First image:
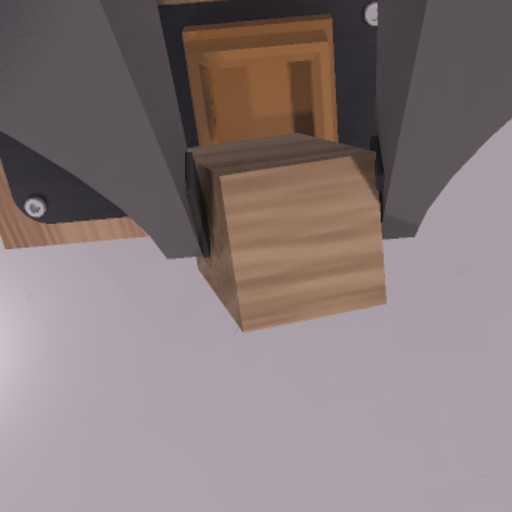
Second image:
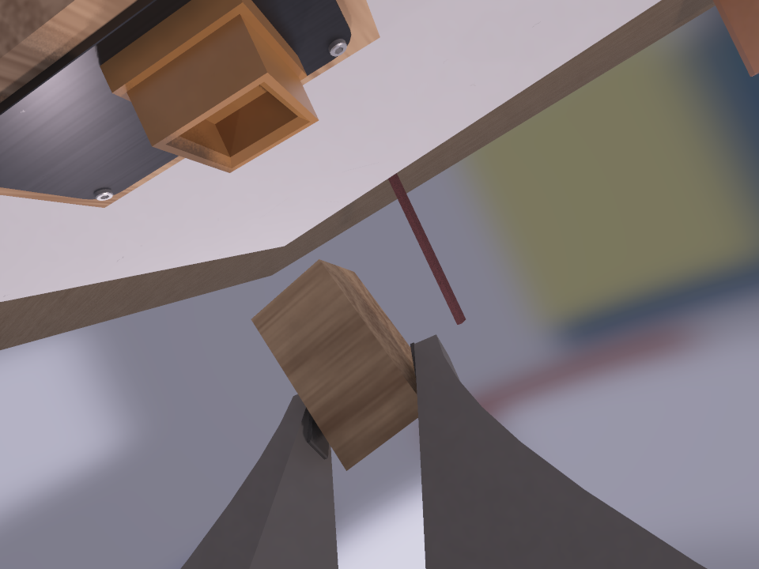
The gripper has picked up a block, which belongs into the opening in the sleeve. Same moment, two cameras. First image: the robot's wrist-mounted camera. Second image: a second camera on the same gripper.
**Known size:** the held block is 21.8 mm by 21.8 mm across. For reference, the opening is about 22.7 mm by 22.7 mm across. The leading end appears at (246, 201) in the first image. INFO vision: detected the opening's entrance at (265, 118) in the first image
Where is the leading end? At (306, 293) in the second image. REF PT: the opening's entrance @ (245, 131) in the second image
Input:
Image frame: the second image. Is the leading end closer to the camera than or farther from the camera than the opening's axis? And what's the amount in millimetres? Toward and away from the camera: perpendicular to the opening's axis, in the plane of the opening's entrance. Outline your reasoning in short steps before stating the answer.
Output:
The second image: leading end at (306, 293), opening at (245, 131)
The first image: leading end at (246, 201), opening at (265, 118)
Let g be the gap along the axis, d the offset away from the second image's camera, and s the offset to the right in the second image
s ≈ -3.2 mm
In the second image it looks 39.8 mm out along the axis: 0.9 g + 0.44 d + 0.01 s = 39.8
In the first image it looks 14.5 mm out along the axis: 0.28 g + 0.91 d + 0.29 s = 14.5
Solving: g = 42.3 mm, d = 3.9 mm
=> 3.9 mm farther
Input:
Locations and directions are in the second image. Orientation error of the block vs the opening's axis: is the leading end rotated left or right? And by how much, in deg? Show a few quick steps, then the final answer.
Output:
Leading end at (306, 293)
30 mm back along its center line: (375, 392)
If it were straight, that would be at (356, 400)
The difference has a component of 19.7 px right
At about 4.15 px/mm, that's 19.7 / 4.15 = 4.7 mm
Its back end leans asin(4.7 / 30) = 9° that way, so its leading end points left
=> 9° left
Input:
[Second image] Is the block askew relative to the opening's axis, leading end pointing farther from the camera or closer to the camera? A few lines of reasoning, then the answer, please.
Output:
If it were straight, the block would be seen about 86° from end-on
It's seen about 70° from end-on
Its back end leans 86 - 70 = 16° closer to the camera, so its leading end points farther from the camera
=> farther
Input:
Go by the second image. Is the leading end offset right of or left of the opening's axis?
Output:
left
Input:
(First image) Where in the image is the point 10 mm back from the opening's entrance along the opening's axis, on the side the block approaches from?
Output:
(266, 132)
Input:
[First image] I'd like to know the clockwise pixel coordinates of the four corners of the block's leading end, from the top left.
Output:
(177, 149), (296, 132), (309, 249), (198, 269)
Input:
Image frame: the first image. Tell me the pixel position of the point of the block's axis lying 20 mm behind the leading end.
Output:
(273, 220)
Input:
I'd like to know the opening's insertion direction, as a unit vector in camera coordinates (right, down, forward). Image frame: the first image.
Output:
[-0.06, -0.57, 0.82]
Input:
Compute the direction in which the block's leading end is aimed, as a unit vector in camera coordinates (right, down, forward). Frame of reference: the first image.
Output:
[-0.29, -0.35, 0.89]
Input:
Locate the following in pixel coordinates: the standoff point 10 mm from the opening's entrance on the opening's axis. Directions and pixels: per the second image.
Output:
(262, 168)
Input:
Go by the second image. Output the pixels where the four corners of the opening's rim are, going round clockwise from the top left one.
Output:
(178, 142), (260, 90), (301, 123), (233, 163)
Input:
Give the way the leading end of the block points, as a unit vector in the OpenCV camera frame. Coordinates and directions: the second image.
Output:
[-0.58, -0.77, 0.27]
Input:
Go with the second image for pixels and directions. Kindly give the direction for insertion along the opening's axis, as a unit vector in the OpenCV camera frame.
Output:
[-0.43, -0.90, 0.01]
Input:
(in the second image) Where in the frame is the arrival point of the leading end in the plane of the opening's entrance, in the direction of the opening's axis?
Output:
(236, 142)
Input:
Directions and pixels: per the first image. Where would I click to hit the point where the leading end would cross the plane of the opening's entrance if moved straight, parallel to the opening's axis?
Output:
(247, 130)
